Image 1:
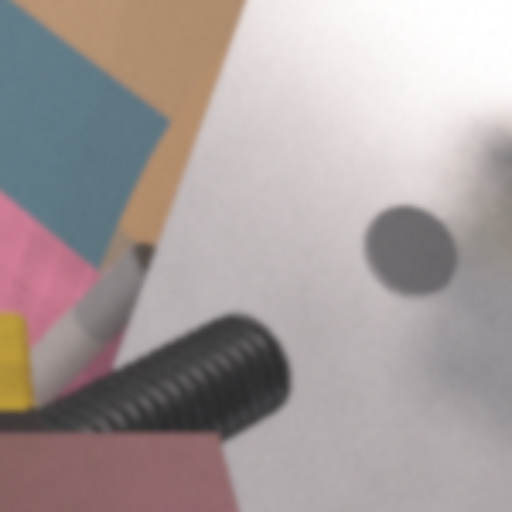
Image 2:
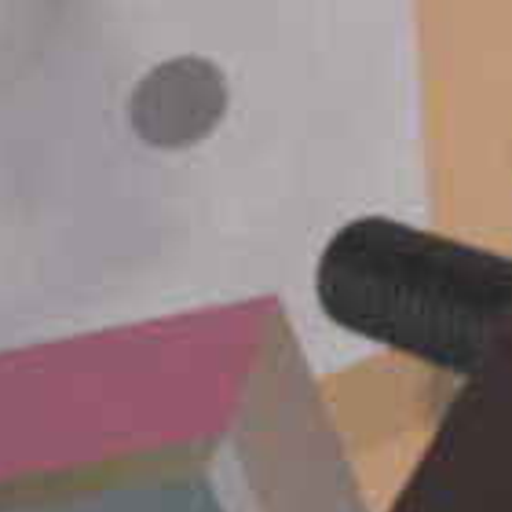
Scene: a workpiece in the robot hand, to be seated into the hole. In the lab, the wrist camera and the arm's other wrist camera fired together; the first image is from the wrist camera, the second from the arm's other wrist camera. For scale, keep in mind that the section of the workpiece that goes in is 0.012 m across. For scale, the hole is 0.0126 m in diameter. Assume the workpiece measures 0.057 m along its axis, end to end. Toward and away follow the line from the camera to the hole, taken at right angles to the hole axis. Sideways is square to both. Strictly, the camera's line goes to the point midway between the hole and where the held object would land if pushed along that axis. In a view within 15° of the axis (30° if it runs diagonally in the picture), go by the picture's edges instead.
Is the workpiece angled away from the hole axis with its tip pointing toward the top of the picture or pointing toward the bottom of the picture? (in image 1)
up

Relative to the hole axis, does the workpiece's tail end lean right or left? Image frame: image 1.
left

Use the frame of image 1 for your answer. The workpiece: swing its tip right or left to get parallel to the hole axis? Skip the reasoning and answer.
left

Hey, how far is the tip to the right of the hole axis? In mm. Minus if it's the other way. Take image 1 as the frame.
0.3
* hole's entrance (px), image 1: (409, 252)
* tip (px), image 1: (250, 362)
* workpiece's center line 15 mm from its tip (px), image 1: (154, 414)
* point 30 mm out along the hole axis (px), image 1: (310, 319)
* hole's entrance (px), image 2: (179, 104)
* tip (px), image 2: (360, 271)
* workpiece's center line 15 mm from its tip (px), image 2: (457, 306)
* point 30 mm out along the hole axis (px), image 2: (292, 206)
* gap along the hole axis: 45.5 mm
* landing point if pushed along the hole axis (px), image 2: (177, 105)
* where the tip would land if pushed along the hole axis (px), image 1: (411, 252)
